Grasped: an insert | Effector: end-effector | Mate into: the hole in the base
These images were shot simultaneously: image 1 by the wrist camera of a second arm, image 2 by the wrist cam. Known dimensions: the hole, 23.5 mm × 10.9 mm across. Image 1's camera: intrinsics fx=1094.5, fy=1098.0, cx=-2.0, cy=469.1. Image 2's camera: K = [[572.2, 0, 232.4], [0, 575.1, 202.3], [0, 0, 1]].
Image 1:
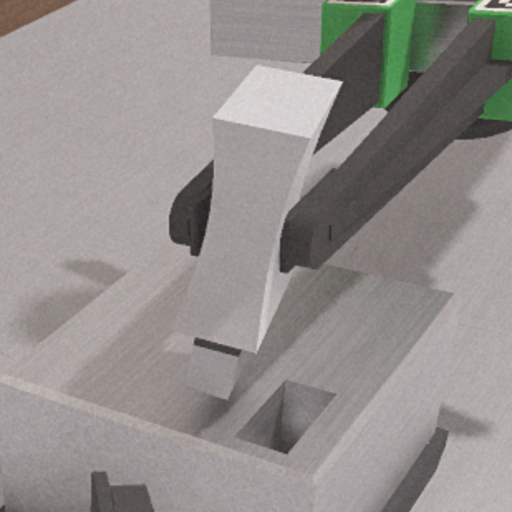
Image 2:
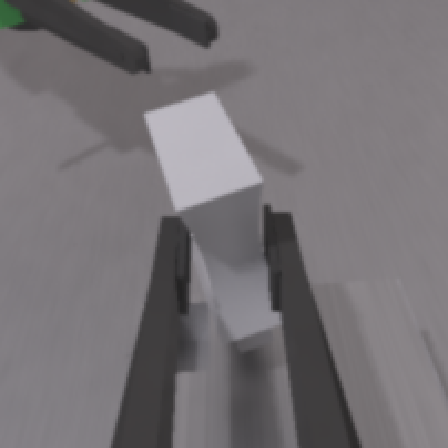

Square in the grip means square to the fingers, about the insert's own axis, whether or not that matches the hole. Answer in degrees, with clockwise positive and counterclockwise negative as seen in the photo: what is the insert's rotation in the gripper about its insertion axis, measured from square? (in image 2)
-14°

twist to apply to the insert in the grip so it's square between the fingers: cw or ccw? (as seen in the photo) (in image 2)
cw

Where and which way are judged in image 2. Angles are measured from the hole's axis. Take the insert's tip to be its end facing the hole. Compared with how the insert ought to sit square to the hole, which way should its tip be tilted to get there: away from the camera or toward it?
Toward it

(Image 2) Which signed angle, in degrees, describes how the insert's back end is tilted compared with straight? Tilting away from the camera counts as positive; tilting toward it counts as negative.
-5°

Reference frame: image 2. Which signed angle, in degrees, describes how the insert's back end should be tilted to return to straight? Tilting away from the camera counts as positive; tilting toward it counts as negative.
+5°

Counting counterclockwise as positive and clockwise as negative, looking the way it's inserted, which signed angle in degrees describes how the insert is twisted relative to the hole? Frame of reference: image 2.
13°

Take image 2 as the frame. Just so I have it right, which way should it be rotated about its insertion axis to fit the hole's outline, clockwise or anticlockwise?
Clockwise

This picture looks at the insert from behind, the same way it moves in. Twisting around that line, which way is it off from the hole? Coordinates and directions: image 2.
Counterclockwise.

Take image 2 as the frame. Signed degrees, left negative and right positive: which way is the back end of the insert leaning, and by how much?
-7°

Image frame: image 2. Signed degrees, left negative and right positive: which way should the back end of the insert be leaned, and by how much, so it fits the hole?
+7°

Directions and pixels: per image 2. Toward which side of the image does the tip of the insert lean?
Right

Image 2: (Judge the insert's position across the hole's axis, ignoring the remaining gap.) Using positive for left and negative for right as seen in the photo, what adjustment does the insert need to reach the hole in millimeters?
+15.0 mm
